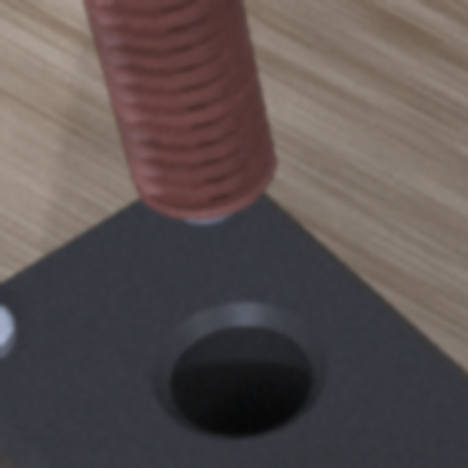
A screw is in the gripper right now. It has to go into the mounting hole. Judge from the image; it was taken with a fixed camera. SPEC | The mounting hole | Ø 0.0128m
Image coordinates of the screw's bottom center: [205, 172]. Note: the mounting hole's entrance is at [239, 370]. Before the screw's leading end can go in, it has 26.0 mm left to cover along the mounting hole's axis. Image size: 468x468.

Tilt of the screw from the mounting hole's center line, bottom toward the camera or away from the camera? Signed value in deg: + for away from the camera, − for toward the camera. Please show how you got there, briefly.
If it were straight, the screw would be seen about 43° from end-on
It's seen about 48° from end-on
Its top leans 48 - 43 = 5° away from the camera, so its bottom points toward the camera
=> -5

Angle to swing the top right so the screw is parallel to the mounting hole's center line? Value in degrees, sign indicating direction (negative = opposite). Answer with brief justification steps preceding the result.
Bottom at [205, 172]
10 mm back along its center line: [182, 79]
If it were straight, that would be at [188, 85]
The difference has a component of 4.6 px left
At about 13.0 px/mm, that's 4.6 / 13.0 = 0.4 mm
Its top leans asin(0.4 / 10) = 2° that way, so its bottom points right
=> 2

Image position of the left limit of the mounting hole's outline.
[168, 382]

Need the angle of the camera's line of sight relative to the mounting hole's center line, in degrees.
39°

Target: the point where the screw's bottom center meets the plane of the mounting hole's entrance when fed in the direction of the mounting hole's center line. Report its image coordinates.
[243, 369]
